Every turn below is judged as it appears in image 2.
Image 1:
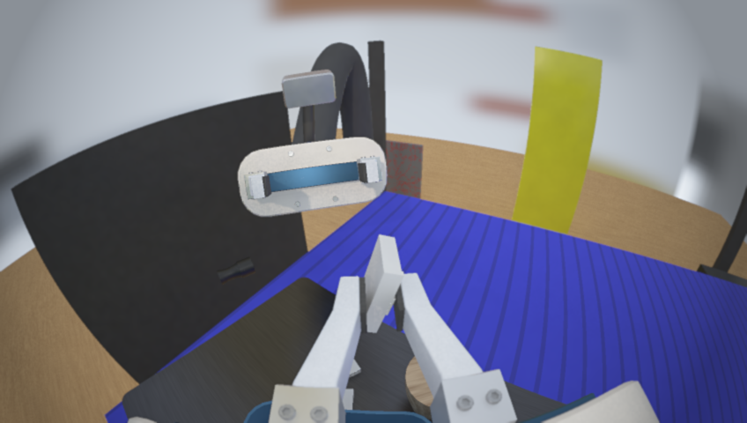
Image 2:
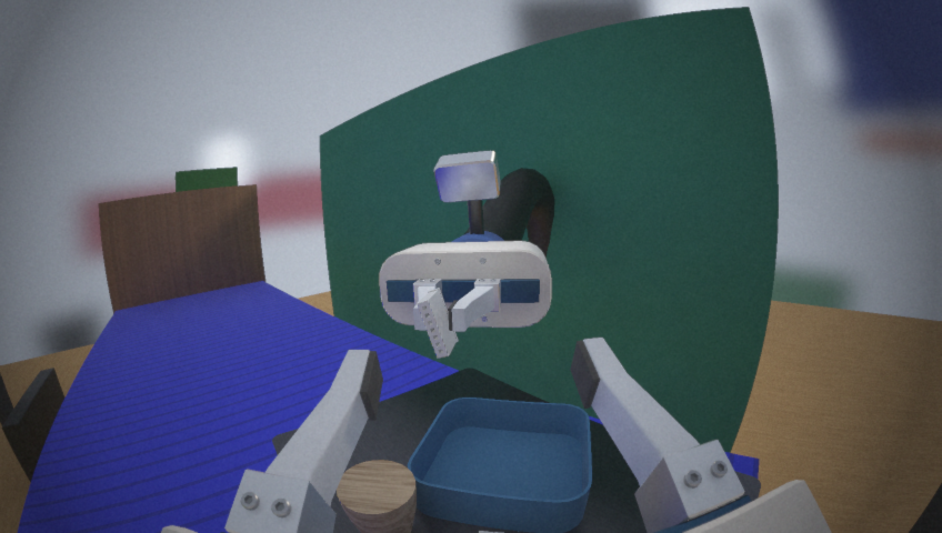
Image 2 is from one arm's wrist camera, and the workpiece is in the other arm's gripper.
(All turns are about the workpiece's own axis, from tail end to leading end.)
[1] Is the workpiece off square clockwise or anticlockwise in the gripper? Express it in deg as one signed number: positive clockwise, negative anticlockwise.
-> -17
